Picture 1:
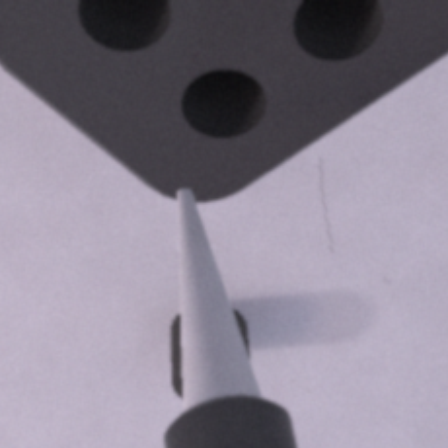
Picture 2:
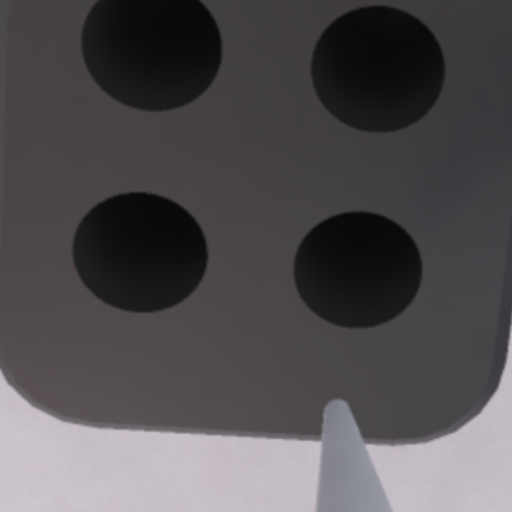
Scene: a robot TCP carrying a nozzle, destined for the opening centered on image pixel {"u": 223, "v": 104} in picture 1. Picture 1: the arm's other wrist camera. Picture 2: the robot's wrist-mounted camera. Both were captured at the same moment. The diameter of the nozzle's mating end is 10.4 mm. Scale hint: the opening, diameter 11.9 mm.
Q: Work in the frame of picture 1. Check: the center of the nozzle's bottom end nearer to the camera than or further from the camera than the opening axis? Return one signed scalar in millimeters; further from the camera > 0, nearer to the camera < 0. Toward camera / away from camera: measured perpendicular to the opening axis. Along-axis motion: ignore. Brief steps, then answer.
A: Picture 1: leading end at [184, 193], opening at [223, 104]
Picture 2: leading end at [336, 410], opening at [358, 270]
Let g be the gap along the axis, d the offset away from picture 1's camera, and s the offset to the right in picture 1
s ≈ -6.1 mm
In picture 1 it looks 11.1 mm out along the axis: 0.63 g + 0.78 d + 0.02 s = 11.1
In picture 2 it looks 0.1 mm across the axis (right is positive): 0.82 d + 0.58 s = 0.1
Solving: g = 12.3 mm, d = 4.4 mm
Answer: 4.4

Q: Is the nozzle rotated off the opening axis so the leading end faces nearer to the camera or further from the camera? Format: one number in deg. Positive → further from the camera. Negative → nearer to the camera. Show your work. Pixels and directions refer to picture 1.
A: If it were straight, the nozzle would be seen about 43° from end-on
It's seen about 50° from end-on
Its rear end leans 50 - 43 = 7° further from the camera, so its leading end points nearer to the camera
Answer: -7

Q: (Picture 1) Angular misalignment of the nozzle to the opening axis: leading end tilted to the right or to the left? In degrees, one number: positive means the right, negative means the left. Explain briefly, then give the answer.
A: Leading end at [184, 193]
30 mm back along its center line: [218, 380]
If it were straight, that would be at [192, 366]
The difference has a component of 25.4 px to the right
At about 8.18 px/mm, that's 25.4 / 8.18 = 3.1 mm
Its rear end leans asin(3.1 / 30) = 6° that way, so its leading end points to the left
Answer: -6
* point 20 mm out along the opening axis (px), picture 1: [231, 206]
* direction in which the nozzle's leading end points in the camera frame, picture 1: [-0.17, -0.87, 0.46]
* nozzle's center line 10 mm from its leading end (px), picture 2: [346, 474]
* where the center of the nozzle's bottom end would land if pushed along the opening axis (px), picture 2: [347, 343]
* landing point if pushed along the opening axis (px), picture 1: [181, 132]
